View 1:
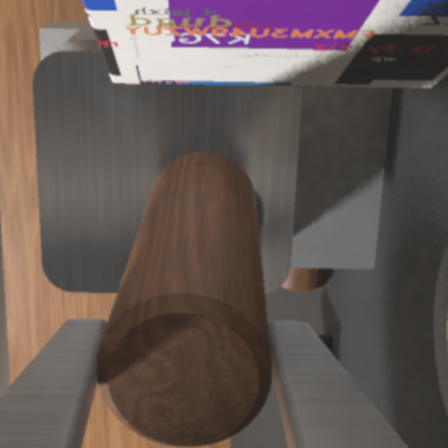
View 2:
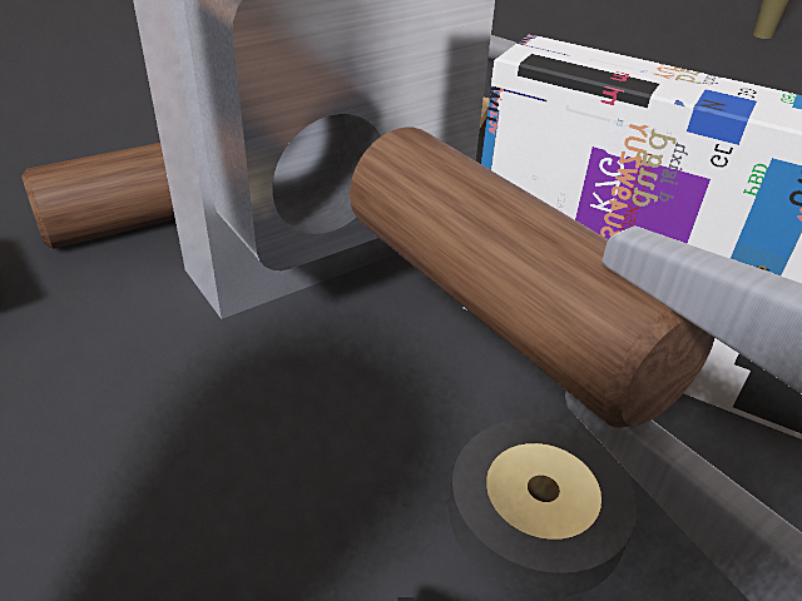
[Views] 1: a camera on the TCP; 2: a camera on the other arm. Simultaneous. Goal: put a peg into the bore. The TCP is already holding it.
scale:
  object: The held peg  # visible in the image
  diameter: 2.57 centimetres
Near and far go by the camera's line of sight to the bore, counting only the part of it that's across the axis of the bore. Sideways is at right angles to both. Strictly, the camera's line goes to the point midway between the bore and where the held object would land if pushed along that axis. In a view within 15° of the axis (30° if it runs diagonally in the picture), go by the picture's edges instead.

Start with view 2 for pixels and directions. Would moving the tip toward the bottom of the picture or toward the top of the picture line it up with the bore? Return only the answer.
Down
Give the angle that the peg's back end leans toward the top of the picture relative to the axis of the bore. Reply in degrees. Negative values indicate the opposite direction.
2
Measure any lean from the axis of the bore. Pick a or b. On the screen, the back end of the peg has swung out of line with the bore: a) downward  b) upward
b
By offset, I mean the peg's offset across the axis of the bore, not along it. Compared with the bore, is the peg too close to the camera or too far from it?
Too far
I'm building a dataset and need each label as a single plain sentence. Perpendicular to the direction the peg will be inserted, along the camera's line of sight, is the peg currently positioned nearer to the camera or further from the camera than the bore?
It is positioned further from the camera.
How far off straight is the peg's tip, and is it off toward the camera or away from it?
2°, away from the camera
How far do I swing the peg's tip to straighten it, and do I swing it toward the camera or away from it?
2°, toward the camera
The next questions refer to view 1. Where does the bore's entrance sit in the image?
(209, 223)
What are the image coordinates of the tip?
(203, 199)
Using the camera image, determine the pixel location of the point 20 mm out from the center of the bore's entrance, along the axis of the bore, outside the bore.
(211, 253)
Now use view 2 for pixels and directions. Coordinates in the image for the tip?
(392, 177)
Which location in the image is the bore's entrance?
(331, 176)
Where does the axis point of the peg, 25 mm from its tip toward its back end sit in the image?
(458, 223)
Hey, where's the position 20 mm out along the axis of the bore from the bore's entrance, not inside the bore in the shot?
(377, 216)
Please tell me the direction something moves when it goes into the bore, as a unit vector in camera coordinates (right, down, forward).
[-0.56, -0.55, 0.62]
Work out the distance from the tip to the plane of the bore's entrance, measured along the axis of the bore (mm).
10
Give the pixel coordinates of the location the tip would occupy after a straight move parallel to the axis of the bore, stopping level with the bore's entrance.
(368, 158)
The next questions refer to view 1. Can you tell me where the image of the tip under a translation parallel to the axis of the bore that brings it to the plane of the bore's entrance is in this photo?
(203, 186)
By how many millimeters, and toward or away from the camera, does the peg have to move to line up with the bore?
11 mm away from the camera.
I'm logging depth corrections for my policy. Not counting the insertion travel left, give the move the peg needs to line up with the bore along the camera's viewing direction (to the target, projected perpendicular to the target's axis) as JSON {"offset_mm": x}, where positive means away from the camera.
{"offset_mm": 11}
